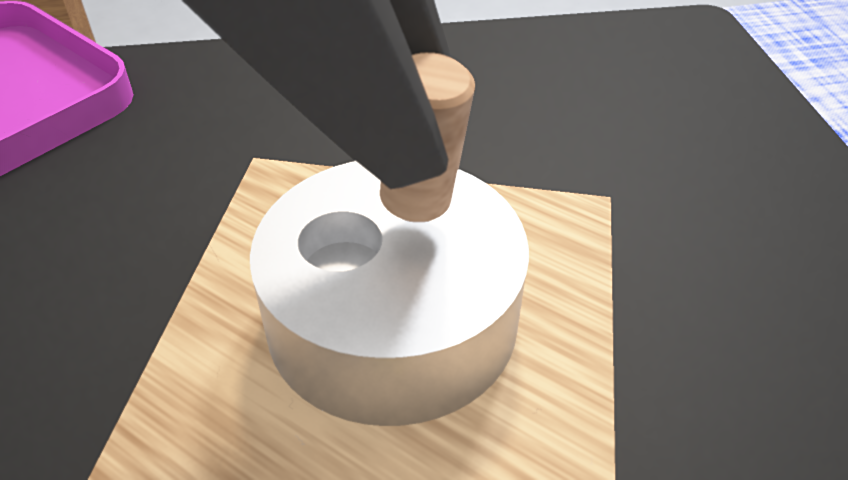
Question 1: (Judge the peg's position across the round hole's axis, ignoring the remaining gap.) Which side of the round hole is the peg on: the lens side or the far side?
the far side
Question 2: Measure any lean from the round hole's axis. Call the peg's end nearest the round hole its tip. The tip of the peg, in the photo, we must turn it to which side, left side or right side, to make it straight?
right
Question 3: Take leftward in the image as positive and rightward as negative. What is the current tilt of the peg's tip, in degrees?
6°
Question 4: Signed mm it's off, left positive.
-23 mm
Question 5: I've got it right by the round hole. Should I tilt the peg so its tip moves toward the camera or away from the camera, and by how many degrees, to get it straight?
Tip toward the camera, 5°
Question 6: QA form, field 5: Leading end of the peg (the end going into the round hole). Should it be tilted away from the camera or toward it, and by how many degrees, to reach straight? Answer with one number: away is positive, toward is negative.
-5°
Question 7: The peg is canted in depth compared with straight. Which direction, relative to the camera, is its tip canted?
Away from the camera
